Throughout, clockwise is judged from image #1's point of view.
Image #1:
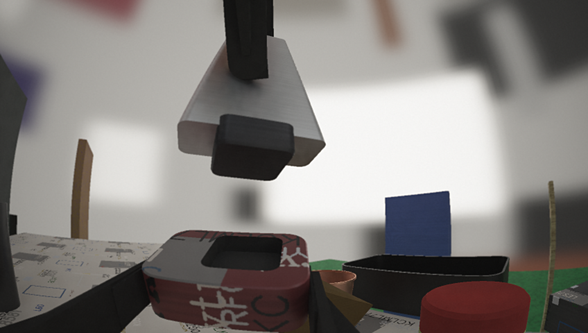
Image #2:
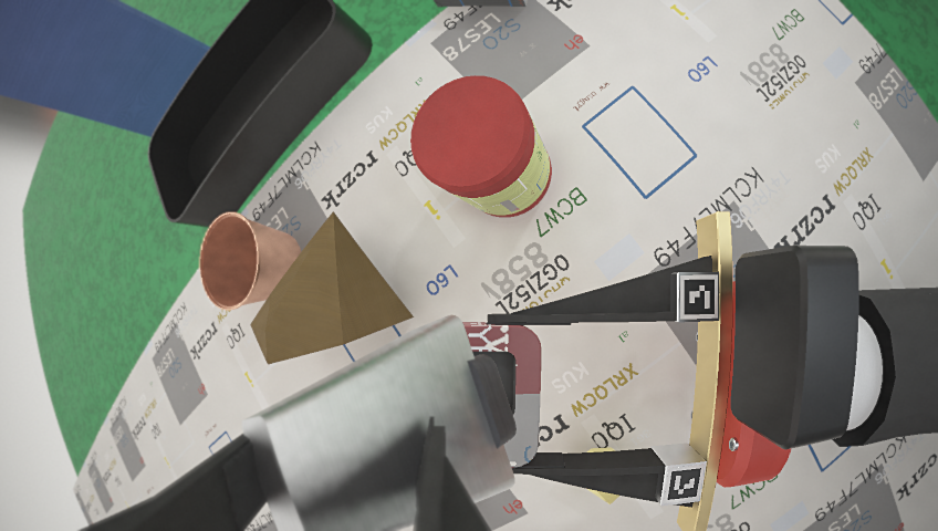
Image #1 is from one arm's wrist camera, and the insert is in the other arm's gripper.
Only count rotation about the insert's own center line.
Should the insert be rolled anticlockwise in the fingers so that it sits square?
Yes
